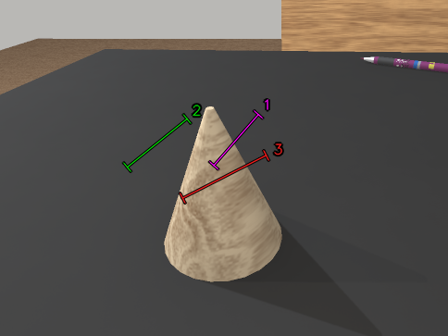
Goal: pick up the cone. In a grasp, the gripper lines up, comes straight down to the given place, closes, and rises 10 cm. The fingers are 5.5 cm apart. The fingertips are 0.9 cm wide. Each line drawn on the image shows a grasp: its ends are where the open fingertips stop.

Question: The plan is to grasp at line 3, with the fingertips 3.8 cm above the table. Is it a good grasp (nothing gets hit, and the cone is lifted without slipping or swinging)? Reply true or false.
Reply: true
